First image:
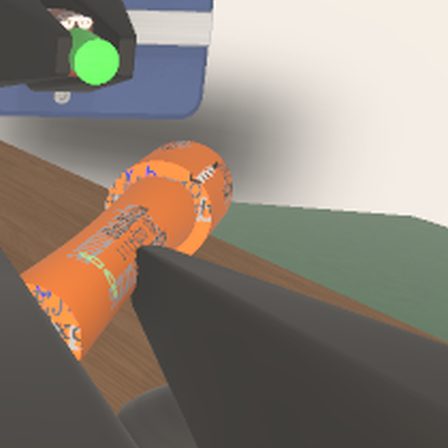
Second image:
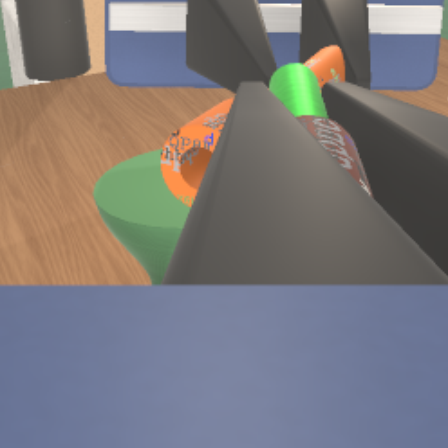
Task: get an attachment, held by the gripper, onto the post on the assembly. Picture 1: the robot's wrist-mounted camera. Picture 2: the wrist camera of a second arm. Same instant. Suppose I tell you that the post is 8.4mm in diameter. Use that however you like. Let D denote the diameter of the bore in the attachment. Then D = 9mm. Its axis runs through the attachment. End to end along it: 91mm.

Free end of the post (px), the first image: (96, 62)
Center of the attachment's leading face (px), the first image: (183, 188)
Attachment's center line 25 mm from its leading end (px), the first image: (153, 216)
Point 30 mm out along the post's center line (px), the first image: (117, 79)
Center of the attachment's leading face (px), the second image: (200, 168)
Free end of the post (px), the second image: (293, 86)
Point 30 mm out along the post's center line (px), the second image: (286, 46)
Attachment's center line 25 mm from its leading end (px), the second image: (247, 133)
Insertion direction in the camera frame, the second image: [-0.12, 0.30, -0.95]
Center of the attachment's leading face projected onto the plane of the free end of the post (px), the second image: (197, 195)
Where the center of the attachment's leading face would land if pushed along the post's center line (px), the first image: (170, 174)
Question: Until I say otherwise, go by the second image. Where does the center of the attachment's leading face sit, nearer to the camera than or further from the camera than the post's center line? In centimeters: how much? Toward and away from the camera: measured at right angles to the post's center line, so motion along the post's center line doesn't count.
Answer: 2.05 cm further
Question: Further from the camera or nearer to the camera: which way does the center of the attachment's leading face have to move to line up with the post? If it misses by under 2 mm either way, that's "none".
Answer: Nearer
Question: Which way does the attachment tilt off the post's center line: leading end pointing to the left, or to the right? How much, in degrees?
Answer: 21.6° left
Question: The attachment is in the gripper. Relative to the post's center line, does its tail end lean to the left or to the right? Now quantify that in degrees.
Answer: 21.6° right
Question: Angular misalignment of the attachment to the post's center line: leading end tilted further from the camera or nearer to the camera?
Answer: Nearer
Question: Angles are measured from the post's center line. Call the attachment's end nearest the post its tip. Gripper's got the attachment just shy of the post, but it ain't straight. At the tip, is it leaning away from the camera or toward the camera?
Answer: Toward
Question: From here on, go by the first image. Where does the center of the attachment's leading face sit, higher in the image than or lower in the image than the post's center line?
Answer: Lower
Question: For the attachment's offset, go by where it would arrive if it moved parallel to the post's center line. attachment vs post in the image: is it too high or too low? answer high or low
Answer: low
